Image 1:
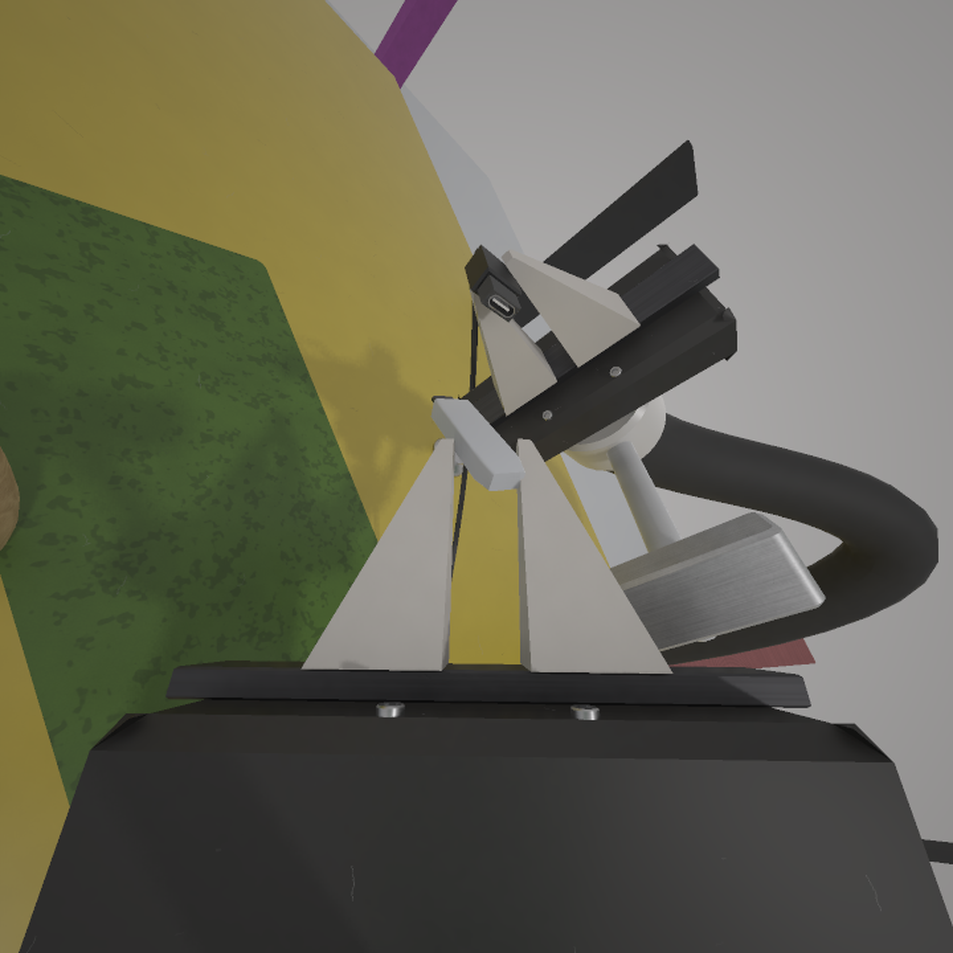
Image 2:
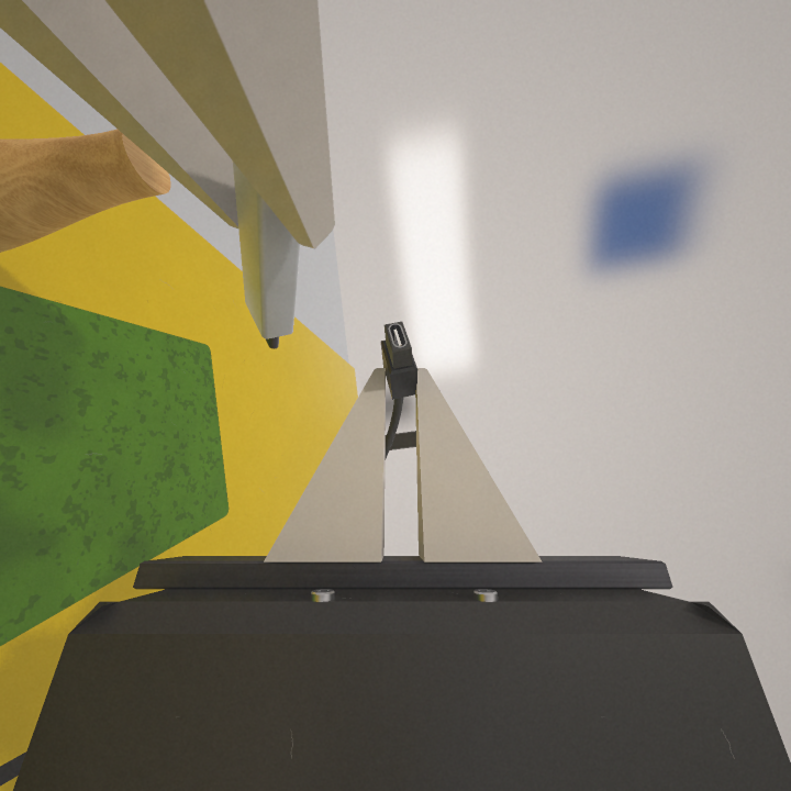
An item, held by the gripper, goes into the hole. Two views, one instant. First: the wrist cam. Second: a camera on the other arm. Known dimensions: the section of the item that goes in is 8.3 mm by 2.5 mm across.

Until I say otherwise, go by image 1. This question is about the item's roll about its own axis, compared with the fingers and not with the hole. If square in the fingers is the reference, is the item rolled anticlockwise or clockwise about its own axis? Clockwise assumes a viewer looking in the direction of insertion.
clockwise

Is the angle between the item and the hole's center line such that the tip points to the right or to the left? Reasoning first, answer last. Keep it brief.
Tip at (442, 398)
30 mm back along its center line: (478, 445)
If it were straight, that would be at (451, 467)
The difference has a component of 31.9 px to the right
At about 3.33 px/mm, that's 31.9 / 3.33 = 9.6 mm
Its rear end leans asin(9.6 / 30) = 19° that way, so its tip points to the left
=> left

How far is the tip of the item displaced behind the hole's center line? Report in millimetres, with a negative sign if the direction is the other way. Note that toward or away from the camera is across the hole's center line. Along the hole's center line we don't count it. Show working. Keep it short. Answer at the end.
Image 1: tip at (442, 398), hole at (501, 306)
Image 2: tip at (269, 337), hole at (397, 335)
Let g be the gap along the axis, d the offset away from image 1's camera, and s the offset to the right in image 1
s ≈ -25.6 mm
In image 1 it looks 19.6 mm out along the axis: 0.54 g + 0.82 d + 0.16 s = 19.6
In image 2 it looks 1.0 mm out along the axis: 0.7 g - 0.62 d - 0.36 s = 1.0
Solving: g = 8.8 mm, d = 23.1 mm
=> +23.1

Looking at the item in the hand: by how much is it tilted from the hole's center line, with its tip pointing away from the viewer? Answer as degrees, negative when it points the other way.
+10

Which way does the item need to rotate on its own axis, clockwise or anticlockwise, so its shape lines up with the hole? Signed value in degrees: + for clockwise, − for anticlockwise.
+19
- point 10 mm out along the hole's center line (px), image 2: (396, 309)
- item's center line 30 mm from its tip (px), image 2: (268, 228)
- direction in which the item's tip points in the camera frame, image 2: [-0.33, 0.51, 0.79]
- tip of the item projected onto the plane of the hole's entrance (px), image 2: (281, 359)
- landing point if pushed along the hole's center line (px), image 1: (439, 382)
